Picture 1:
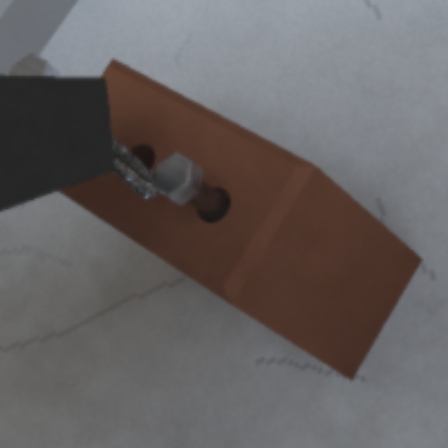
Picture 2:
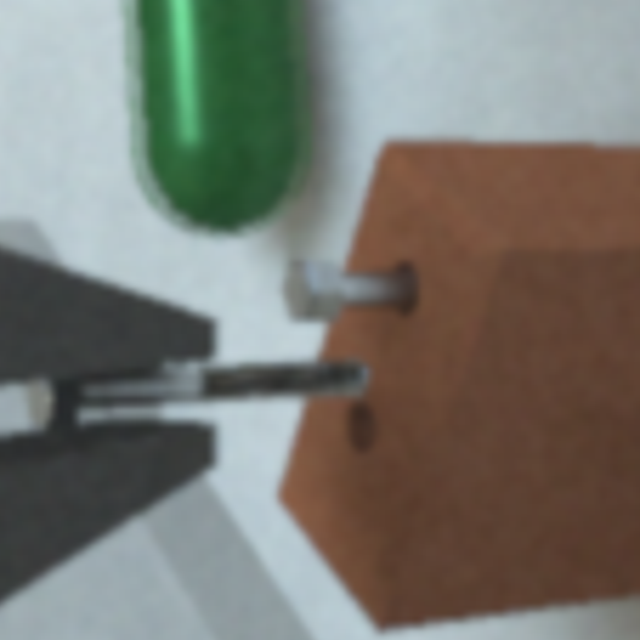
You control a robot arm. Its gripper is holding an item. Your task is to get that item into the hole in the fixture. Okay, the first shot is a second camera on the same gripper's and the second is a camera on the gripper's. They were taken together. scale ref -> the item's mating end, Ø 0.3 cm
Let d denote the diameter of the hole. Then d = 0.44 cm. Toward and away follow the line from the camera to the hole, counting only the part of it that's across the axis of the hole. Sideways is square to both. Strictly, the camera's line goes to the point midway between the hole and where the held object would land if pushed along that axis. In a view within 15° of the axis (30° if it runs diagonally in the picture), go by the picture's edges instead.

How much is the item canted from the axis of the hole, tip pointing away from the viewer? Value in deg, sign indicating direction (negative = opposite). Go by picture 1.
-3
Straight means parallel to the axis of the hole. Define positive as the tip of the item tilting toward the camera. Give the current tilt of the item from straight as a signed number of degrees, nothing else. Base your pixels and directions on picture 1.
3
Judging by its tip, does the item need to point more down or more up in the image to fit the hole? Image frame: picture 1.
up
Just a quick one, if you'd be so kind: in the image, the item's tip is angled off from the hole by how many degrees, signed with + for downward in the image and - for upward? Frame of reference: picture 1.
+5°
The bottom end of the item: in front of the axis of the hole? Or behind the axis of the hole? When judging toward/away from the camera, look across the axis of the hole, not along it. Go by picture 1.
in front
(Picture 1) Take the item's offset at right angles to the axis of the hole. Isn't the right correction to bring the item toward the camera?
No
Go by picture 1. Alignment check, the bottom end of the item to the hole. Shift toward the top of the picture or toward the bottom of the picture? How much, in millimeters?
1.9 mm up
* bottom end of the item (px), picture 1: (150, 188)
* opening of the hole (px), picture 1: (139, 161)
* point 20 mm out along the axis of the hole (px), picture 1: (46, 93)
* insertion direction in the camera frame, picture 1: [0.48, 0.48, 0.73]
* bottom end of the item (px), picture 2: (360, 376)
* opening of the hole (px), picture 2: (361, 426)
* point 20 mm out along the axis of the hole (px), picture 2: (137, 442)
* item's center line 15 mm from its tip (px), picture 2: (180, 385)
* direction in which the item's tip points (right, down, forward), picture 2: [0.89, 0.01, 0.45]
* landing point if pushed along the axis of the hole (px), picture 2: (396, 374)
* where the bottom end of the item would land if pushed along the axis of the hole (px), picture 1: (165, 198)
